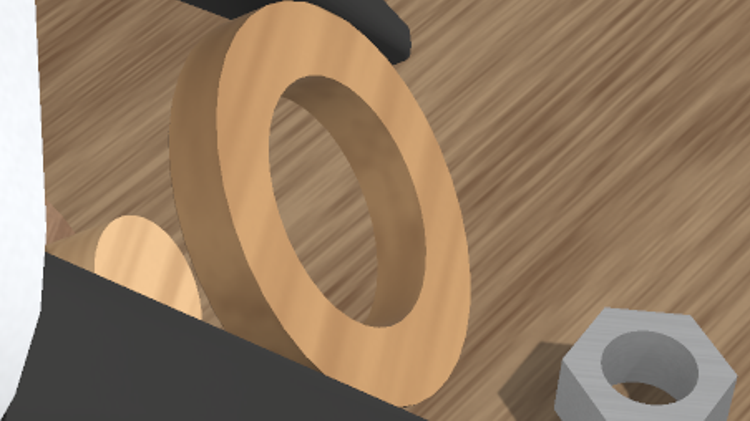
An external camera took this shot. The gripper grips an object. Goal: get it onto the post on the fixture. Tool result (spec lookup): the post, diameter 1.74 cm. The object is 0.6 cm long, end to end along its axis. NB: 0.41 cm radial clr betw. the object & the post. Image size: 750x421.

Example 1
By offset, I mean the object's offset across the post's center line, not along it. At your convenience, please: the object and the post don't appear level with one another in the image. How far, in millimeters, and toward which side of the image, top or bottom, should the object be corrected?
Toward the bottom, 2.3 mm
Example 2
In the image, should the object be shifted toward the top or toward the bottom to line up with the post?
Toward the bottom
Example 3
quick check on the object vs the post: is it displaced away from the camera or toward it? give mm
toward the camera, 3.4 mm
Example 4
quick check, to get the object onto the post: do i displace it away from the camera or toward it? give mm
away from the camera, 3.4 mm
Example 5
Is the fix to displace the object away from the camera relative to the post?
Yes
